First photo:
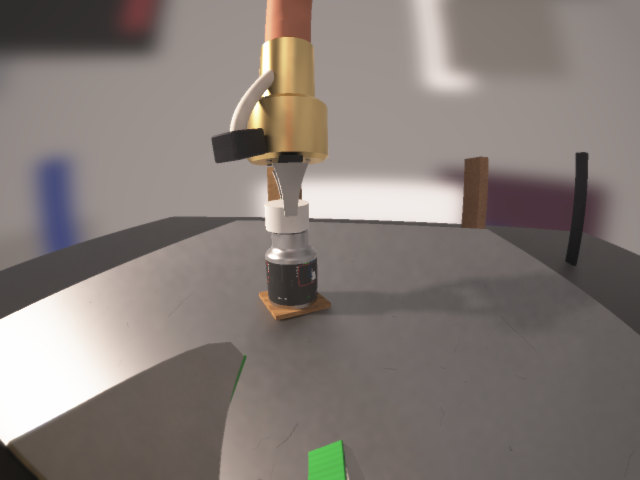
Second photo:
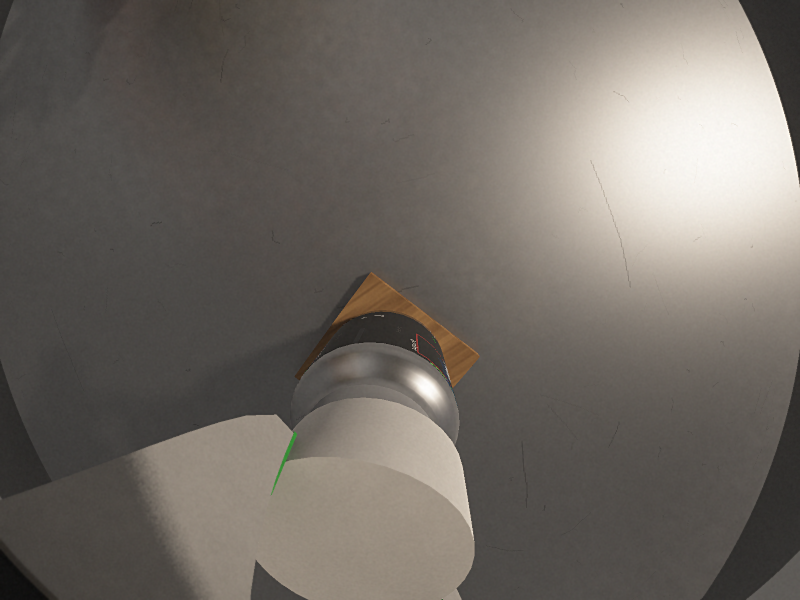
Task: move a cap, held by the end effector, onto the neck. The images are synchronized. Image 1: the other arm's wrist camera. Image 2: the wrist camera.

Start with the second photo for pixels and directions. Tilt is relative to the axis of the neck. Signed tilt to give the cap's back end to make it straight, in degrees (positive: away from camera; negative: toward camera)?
+4°
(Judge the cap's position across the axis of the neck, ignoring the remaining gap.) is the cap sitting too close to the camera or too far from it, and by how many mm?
too close to the camera, 1.8 mm
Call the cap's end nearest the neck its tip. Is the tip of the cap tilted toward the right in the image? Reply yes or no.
yes
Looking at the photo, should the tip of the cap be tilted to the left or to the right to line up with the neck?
To the left.
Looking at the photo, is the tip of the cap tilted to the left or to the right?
To the right.
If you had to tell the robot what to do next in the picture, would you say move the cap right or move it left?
I'd say move it left.
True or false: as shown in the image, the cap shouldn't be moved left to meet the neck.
False
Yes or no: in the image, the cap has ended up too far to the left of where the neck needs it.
No
